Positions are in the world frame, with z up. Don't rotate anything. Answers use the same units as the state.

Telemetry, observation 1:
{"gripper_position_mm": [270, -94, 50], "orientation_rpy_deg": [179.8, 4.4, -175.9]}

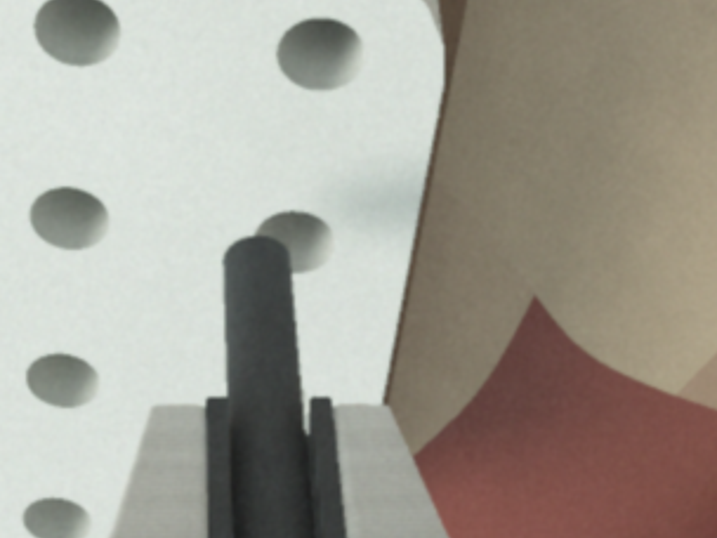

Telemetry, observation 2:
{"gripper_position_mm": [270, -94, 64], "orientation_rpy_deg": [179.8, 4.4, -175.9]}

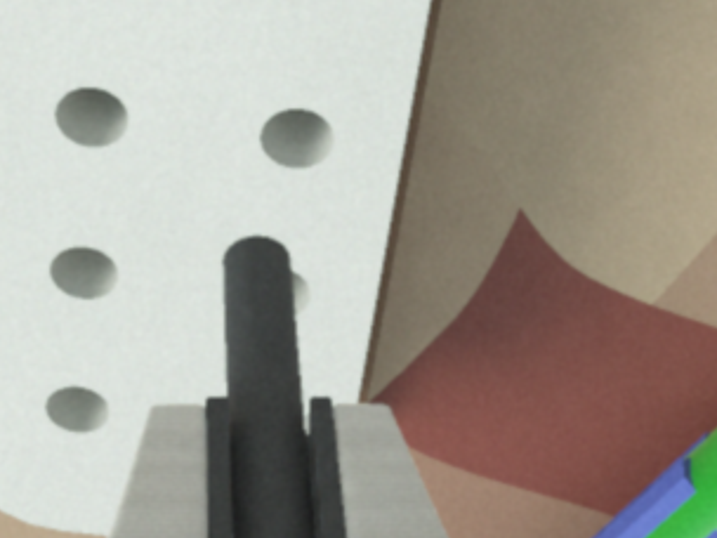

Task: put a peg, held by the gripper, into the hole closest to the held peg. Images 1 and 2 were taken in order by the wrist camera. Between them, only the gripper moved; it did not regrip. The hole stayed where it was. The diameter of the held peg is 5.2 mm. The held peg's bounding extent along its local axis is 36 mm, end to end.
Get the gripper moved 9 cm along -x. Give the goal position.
[180, -94, 64]
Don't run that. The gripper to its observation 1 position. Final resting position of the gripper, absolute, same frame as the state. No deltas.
[270, -94, 50]
